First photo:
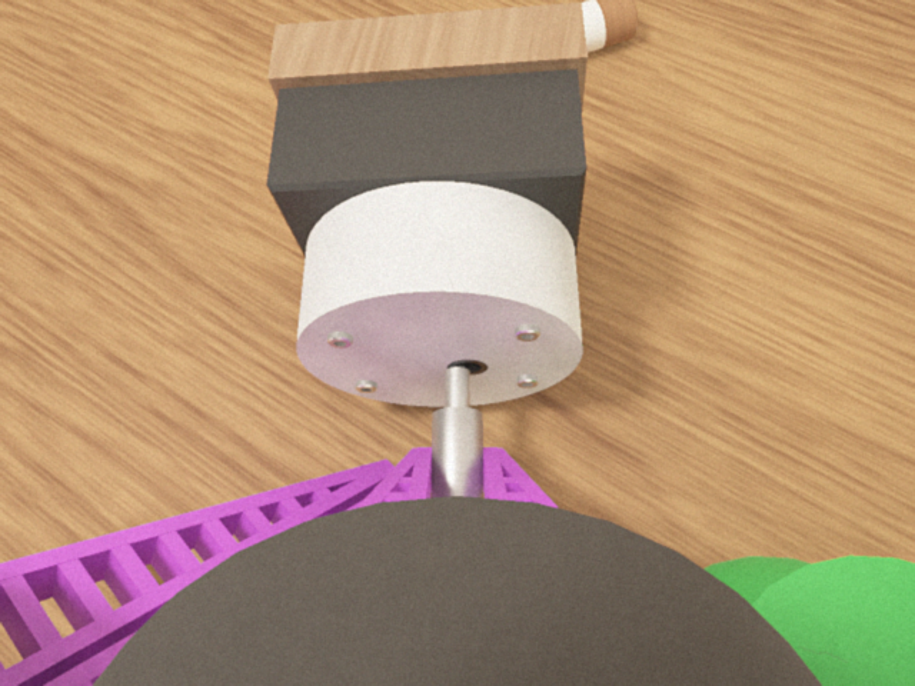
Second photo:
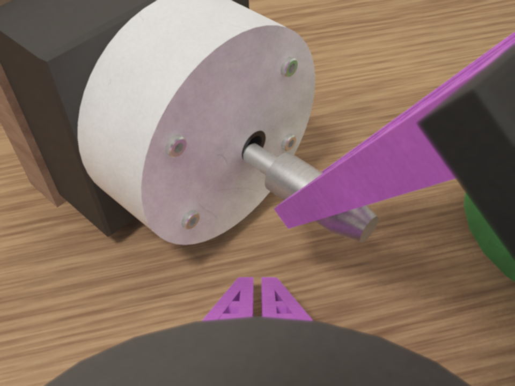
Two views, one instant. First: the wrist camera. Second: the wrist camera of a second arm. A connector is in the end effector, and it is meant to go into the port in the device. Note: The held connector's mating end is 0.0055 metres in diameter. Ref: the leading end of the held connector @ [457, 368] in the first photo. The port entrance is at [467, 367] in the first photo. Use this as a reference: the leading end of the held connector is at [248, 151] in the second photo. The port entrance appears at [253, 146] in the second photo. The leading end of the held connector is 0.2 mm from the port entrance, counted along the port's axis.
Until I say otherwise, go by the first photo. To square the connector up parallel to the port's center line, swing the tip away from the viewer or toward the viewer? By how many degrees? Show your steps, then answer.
Tip at [457, 368]
20 mm back along its center line: [457, 455]
If it were straight, that would be at [457, 455]
The difference has a component of 0.0 px away from the viewer
At about 1.29 px/mm, that's 0.0 / 1.29 = 0.0 mm
Its back end leans asin(0.0 / 20) = 0° that way
Answer: 0 deg

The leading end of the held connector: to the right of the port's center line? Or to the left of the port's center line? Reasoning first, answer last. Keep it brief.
Tip at [457, 368], port at [467, 367]
Gap along the axis ≈ 0.2 mm
Pushed straight in, it lands at [457, 368]
Its miss has a component of 10.0 px to the left
Scale that way ≈ 4.45 px/mm
Offset = 10.0 / 4.45 = 2.2 mm
Answer: Left

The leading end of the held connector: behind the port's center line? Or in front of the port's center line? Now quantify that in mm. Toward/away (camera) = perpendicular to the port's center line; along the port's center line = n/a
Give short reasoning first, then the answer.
The first photo: tip at [457, 368], port at [467, 367]
The second photo: tip at [248, 151], port at [253, 146]
Let g be the gap along the axis, d the offset away from the first photo's camera, and s the offset to the right in the first photo
s ≈ -2.3 mm
In the first photo it looks 0.3 mm out along the axis: 0.92 g + 0.39 d = 0.3
In the second photo it looks 1.9 mm across the axis (down is positive): 0.65 d - 0.76 s = 1.9
Solving: g = 0.2 mm, d = 0.2 mm
Answer: Behind, 0.2 mm

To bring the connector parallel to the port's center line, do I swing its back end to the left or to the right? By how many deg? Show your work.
Tip at [457, 368]
20 mm back along its center line: [457, 455]
If it were straight, that would be at [457, 455]
The difference has a component of 0.0 px to the right
At about 4.69 px/mm, that's 0.0 / 4.69 = 0.0 mm
Its back end leans asin(0.0 / 20) = 0° that way
Answer: 0 deg
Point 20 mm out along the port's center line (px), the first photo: [468, 454]
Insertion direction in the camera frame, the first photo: [0.00, -0.91, 0.42]
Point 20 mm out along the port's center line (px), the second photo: [311, 183]
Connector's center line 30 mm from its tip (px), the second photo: [338, 209]
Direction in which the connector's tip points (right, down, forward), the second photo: [-0.73, -0.50, 0.47]
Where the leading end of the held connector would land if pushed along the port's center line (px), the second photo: [247, 151]

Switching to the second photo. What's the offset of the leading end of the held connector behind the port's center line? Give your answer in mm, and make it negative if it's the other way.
-1.2

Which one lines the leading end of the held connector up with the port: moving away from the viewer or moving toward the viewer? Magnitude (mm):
Away, 1.2 mm
